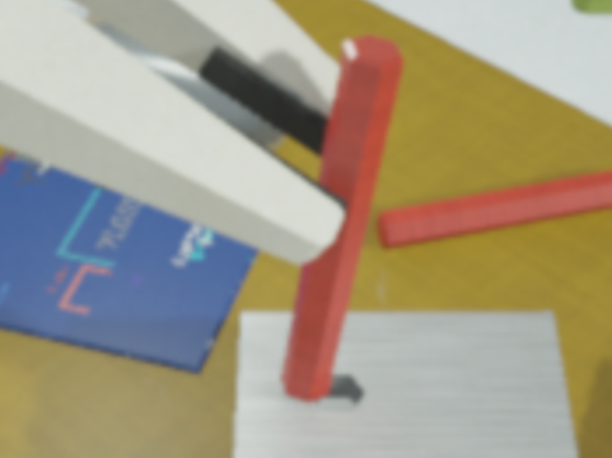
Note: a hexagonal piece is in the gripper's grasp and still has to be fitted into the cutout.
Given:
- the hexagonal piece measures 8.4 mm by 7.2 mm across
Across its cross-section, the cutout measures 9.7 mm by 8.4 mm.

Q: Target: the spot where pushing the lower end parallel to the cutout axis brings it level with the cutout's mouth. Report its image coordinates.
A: (303, 392)
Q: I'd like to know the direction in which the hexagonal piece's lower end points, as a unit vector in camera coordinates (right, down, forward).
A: [-0.13, 0.70, 0.70]
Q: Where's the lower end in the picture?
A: (303, 388)
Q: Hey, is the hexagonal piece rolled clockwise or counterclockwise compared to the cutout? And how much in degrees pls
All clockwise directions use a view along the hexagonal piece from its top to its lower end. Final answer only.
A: 19° clockwise
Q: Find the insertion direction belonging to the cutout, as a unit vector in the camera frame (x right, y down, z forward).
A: [0.03, 0.62, 0.78]
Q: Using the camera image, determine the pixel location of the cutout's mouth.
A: (336, 393)
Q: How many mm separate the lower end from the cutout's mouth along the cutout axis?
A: 0.8 mm
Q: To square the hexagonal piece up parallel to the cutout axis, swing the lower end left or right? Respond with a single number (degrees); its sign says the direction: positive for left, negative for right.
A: -9
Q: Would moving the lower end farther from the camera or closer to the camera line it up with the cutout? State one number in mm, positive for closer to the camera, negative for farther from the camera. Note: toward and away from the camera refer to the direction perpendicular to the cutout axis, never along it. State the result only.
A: 0.1
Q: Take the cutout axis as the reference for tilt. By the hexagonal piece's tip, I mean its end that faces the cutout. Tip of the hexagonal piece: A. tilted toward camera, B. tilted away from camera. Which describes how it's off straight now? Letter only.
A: A
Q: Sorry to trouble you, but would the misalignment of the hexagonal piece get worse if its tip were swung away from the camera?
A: No
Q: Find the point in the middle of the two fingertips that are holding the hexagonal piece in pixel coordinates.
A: (348, 189)
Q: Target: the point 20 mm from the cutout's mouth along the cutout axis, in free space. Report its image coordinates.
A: (339, 306)
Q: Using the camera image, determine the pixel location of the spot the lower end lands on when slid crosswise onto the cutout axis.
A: (336, 389)
